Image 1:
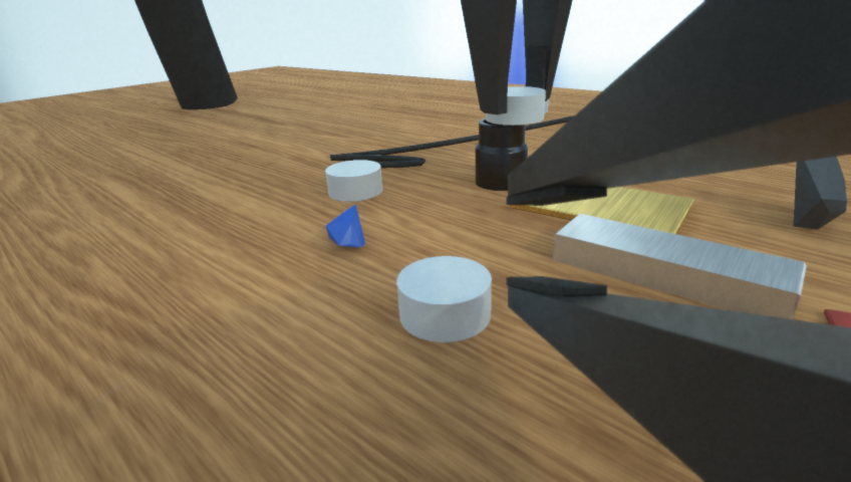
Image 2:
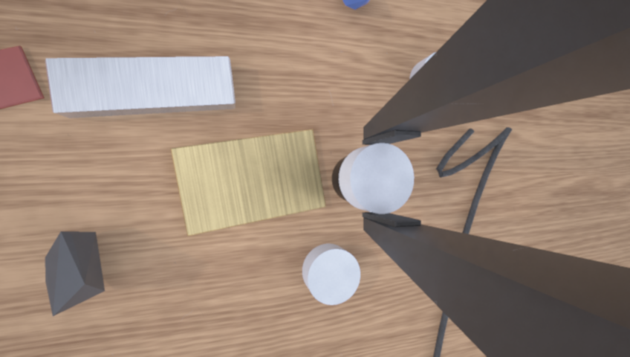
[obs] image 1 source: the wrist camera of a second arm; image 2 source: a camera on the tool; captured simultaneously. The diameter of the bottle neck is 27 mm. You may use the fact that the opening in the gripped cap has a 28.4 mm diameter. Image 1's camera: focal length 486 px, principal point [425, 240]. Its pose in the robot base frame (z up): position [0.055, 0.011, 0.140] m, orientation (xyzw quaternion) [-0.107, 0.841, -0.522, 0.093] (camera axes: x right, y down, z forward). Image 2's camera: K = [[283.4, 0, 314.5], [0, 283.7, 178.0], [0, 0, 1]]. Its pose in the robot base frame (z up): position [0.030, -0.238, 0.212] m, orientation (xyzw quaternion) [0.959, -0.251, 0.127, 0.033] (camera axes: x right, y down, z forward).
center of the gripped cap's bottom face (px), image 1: [514, 118]
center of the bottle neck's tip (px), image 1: [502, 121]
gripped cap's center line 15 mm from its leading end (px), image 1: [515, 91]
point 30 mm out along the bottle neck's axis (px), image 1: [503, 66]
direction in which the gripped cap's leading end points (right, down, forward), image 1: [0.05, 0.90, 0.44]
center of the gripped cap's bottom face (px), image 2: [368, 178]
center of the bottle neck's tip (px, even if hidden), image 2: [381, 178]
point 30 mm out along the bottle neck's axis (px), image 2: [416, 178]
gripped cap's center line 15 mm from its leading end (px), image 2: [383, 178]
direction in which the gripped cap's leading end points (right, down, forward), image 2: [-0.26, 0.00, 0.97]
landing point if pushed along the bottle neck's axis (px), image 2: [366, 178]
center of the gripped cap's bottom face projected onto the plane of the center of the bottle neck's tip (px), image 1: [514, 122]
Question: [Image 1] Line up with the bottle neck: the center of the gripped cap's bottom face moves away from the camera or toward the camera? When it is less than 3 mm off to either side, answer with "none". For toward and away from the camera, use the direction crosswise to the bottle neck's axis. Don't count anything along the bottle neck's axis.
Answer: away
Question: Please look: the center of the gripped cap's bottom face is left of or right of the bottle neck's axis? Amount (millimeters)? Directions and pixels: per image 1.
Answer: right, 7.0 mm
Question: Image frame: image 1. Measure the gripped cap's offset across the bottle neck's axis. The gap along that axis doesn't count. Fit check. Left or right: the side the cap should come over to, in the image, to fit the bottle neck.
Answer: Left
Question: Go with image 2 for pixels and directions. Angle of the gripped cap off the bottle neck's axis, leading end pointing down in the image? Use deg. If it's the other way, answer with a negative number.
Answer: 0
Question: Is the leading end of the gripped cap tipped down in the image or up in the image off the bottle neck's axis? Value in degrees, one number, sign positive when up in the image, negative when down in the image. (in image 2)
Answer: 0
